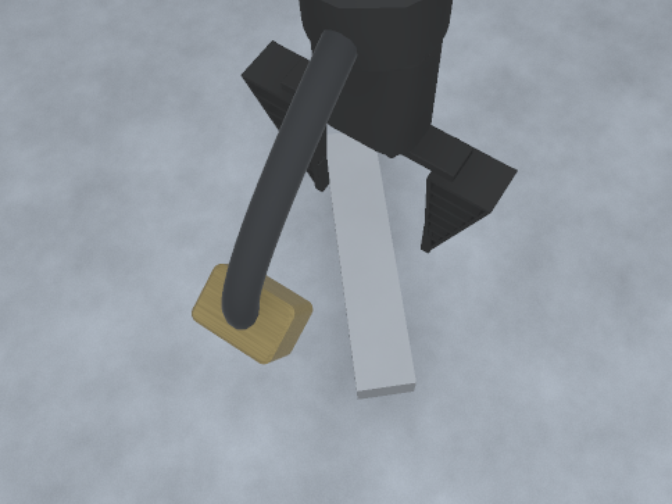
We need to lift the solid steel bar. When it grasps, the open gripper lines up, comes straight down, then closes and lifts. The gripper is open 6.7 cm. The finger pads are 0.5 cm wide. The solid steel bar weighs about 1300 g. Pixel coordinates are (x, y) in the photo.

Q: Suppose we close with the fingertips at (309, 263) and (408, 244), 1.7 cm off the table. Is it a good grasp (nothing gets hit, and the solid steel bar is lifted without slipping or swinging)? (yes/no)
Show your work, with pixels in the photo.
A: Way in: clear.
The fingers overlap it by 0.7 cm from their tips.
Width at the pads: 3.6 cm
Once gripped, the pads press on it head-on.
Weight: about 1300 g
Center of mass: (366, 255), 0.1 cm horizontally from the middle of where it's gripped
The pads can hold that.
Answer: yes
